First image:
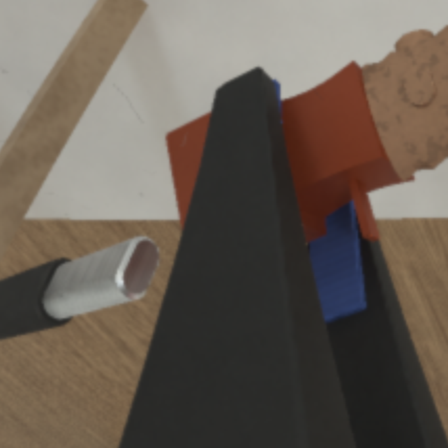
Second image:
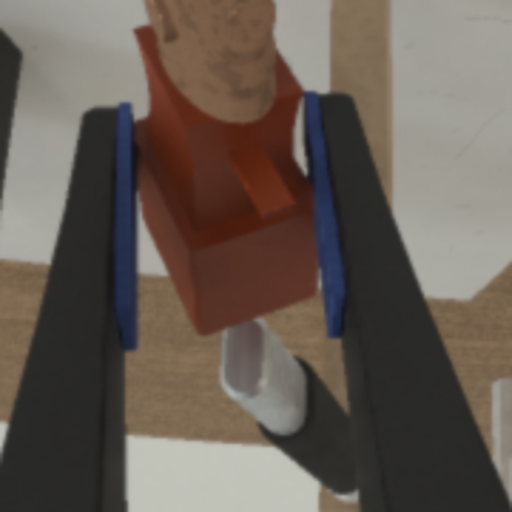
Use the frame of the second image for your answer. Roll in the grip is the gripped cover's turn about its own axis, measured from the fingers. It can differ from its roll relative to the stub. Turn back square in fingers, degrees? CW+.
+19°
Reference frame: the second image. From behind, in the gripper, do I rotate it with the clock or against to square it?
with
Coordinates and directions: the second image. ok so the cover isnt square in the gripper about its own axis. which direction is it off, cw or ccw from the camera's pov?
ccw
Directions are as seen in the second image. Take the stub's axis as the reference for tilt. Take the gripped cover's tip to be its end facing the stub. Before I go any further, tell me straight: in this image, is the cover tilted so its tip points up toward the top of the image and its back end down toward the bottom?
No
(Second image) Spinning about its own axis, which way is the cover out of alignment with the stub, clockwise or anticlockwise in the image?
It's out anticlockwise.
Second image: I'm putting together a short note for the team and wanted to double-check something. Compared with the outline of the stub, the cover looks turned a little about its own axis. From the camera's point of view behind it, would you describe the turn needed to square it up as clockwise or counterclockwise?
Clockwise
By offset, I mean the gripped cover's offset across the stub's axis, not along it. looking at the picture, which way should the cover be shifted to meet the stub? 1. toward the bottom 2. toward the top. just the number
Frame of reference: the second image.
1
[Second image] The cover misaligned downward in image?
No
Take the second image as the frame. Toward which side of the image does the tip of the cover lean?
Left
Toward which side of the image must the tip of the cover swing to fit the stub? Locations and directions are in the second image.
Right
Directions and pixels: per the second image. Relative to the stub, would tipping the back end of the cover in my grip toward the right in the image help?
No
